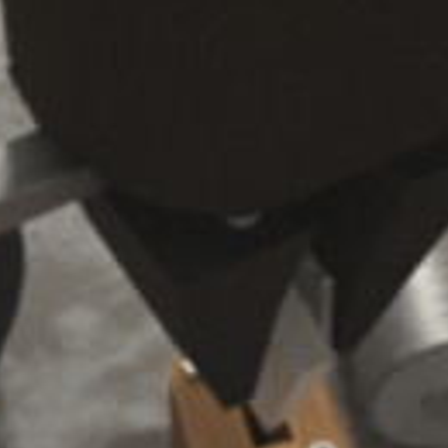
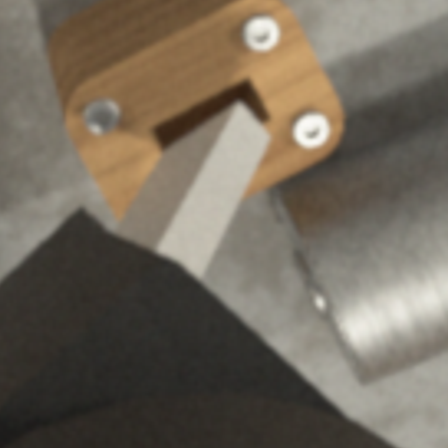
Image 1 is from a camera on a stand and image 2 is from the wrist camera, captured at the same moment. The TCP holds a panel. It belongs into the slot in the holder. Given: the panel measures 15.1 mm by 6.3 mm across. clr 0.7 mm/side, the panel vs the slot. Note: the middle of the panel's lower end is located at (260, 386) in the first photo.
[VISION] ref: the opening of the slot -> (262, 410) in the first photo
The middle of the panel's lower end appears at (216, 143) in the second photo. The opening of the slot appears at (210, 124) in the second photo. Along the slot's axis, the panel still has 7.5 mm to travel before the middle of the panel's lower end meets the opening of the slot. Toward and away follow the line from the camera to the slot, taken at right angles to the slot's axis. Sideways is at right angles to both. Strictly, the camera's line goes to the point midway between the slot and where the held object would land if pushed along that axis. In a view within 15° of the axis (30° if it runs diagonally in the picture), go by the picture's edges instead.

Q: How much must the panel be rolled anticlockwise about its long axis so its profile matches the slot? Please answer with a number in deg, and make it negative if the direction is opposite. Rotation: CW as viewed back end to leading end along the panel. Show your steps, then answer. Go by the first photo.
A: Across its leading end, its midline runs from (238, 350) to (281, 423)
Matched to the slot, that would run from (250, 346) to (270, 428)
So it's rolled about 17° anticlockwise
Answer: -17
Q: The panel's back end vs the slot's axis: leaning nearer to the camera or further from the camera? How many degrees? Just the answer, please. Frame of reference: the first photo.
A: Nearer, 31°
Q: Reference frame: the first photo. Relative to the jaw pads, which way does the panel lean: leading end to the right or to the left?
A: Right
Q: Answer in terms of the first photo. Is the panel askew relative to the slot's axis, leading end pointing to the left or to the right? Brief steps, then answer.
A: Leading end at (260, 386)
50 mm back along its center line: (283, 338)
If it were straight, that would be at (264, 187)
The difference has a component of 21.8 px to the right
At about 6.45 px/mm, that's 21.8 / 6.45 = 3.4 mm
Its back end leans asin(3.4 / 50) = 4° that way, so its leading end points to the left
Answer: Left
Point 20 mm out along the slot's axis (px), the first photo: (264, 338)
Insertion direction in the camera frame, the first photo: [0.02, 0.71, 0.71]
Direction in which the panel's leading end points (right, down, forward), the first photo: [-0.02, 0.24, 0.97]
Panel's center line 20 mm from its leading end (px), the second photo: (169, 227)
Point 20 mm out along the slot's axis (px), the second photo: (243, 186)
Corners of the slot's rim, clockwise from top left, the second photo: (147, 129), (249, 75), (272, 119), (171, 172)
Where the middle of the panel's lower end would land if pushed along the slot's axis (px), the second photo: (204, 122)
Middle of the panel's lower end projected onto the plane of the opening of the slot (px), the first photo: (259, 413)
